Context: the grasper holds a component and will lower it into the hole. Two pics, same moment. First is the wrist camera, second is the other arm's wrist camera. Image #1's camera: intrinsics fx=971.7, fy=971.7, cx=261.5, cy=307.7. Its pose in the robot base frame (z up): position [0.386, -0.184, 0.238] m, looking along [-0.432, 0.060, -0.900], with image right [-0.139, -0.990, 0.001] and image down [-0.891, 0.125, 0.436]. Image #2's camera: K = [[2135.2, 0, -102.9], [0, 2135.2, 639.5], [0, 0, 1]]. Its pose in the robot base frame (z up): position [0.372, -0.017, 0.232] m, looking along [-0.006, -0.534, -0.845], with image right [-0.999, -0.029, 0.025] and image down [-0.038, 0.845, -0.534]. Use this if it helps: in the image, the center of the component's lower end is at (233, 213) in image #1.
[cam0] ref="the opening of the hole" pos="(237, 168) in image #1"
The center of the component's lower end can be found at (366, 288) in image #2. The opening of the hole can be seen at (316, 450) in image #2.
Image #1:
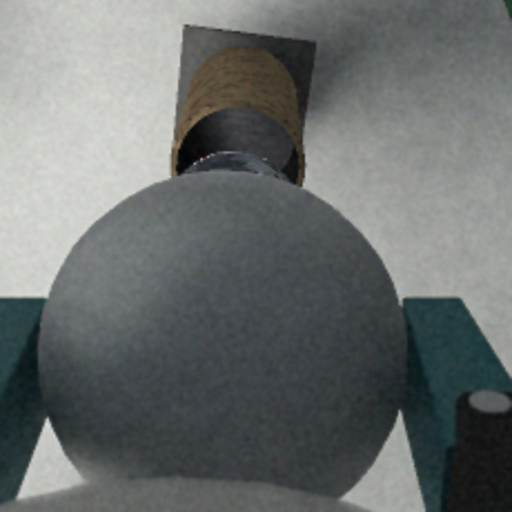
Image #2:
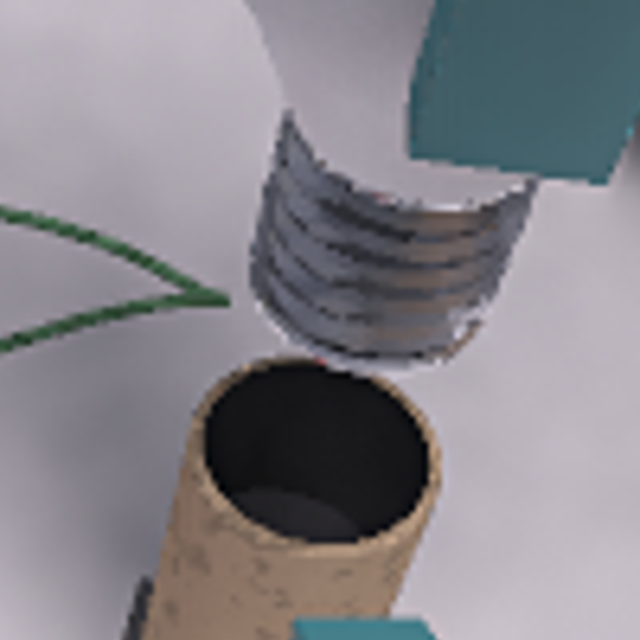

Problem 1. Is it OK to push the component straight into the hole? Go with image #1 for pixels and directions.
Yes. It's lined up and straight, so slide it straight in.
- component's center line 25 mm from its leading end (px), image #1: (230, 264)
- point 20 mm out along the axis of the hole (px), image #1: (235, 198)
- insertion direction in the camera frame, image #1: [0.00, -0.44, 0.90]
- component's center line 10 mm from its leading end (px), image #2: (387, 221)
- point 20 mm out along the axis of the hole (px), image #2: (351, 339)
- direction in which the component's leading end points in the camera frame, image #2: [-0.03, 0.54, 0.84]
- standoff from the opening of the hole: 28.4 mm
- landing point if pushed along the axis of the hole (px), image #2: (315, 451)
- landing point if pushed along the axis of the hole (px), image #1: (237, 167)
